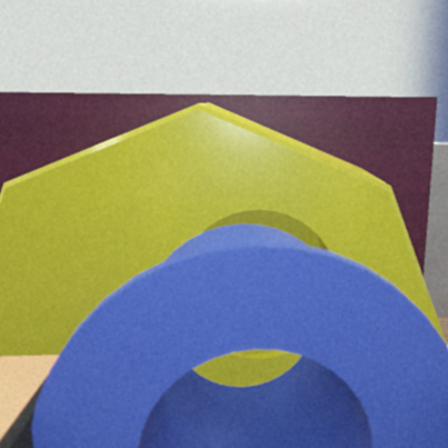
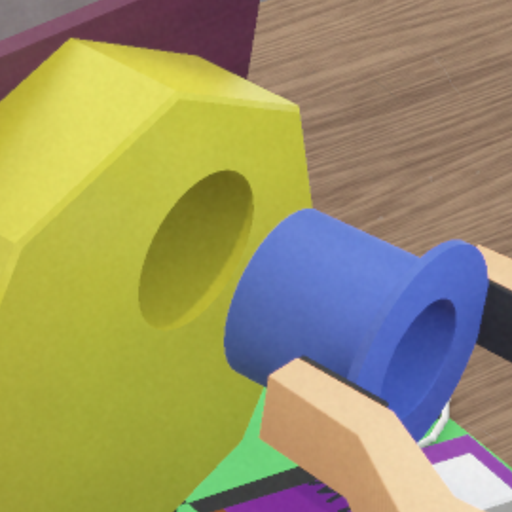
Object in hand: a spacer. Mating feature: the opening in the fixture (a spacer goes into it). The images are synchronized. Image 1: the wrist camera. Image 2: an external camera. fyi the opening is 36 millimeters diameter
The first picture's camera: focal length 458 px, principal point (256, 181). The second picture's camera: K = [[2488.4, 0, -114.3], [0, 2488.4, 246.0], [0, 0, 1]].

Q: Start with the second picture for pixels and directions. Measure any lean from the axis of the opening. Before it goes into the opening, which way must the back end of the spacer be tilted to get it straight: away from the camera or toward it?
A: The back end must be tilted 2.3° toward the camera.
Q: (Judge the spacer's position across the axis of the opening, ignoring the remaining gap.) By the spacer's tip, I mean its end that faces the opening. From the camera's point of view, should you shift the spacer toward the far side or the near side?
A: The far side
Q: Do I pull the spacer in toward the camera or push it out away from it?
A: Push it out away from the camera, 4.5 mm.
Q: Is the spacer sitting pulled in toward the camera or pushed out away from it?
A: Pulled in toward the camera, 4.5 mm.
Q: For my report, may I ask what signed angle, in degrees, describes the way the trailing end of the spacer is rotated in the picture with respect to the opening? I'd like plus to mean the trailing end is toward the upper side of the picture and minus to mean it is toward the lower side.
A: +2.4°
